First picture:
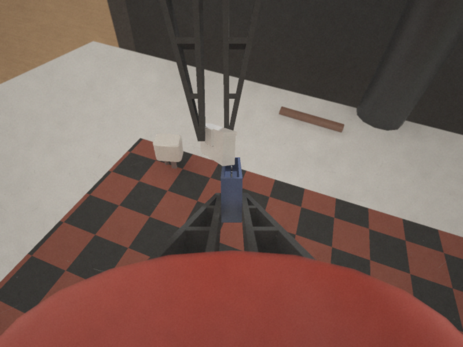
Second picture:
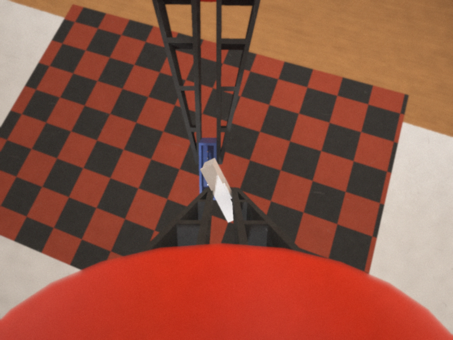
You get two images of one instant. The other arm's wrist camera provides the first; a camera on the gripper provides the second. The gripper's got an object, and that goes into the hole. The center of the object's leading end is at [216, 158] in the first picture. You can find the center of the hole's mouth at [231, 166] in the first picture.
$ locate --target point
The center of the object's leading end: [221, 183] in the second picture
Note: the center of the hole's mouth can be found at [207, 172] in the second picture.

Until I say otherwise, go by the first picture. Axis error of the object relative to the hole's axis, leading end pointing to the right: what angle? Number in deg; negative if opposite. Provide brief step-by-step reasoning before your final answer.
Leading end at [216, 158]
10 mm back along its center line: [216, 140]
If it were straight, that would be at [215, 140]
The difference has a component of 0.5 px to the right
At about 1.84 px/mm, that's 0.5 / 1.84 = 0.3 mm
Its back end leans asin(0.3 / 10) = 2° that way, so its leading end points to the left
Answer: -2

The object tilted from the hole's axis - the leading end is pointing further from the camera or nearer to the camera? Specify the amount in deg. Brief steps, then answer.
If it were straight, the object would be seen about 74° from end-on
It's seen about 75° from end-on
Its back end leans 75 - 74 = 1° further from the camera, so its leading end points nearer to the camera
Answer: 1° nearer

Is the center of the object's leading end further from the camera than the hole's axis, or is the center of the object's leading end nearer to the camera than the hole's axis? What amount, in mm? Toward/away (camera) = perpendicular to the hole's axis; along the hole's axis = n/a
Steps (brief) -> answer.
The first picture: leading end at [216, 158], hole at [231, 166]
The second picture: leading end at [221, 183], hole at [207, 172]
Let g be the gap along the axis, d the offset away from the first picture's camera, and s the offset to the right in the first picture
s ≈ -8.4 mm
In the first picture it looks 4.6 mm out along the axis: 0.95 g + 0.31 d + 0.01 s = 4.6
In the second picture it looks 4.7 mm out along the axis: 0.28 g + 0.93 d + 0.25 s = 4.7
Solving: g = 2.8 mm, d = 6.5 mm
Answer: 6.5 mm further

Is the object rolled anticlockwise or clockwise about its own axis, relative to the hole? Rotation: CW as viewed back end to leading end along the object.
anticlockwise

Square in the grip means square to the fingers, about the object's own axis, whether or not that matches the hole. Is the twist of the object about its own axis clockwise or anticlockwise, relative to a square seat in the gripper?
anticlockwise

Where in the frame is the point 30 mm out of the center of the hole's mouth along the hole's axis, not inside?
[231, 108]

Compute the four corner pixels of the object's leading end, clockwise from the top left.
[200, 152], [210, 151], [234, 165], [222, 166]

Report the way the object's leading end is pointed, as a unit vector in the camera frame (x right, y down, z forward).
[-0.03, 0.95, 0.31]

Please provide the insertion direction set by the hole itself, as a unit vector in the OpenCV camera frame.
[0.00, 0.94, 0.34]

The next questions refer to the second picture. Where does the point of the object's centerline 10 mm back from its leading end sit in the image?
[221, 189]

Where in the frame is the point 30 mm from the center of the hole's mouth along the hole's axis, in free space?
[203, 189]

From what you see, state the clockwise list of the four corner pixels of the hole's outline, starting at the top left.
[201, 145], [213, 145], [213, 197], [201, 197]

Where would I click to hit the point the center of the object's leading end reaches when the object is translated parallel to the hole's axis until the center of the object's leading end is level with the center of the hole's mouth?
[221, 182]

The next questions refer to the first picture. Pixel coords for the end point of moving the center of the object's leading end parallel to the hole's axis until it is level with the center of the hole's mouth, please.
[216, 163]

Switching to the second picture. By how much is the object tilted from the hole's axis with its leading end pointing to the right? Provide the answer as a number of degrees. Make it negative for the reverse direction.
1

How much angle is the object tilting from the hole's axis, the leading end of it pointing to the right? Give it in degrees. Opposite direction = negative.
1
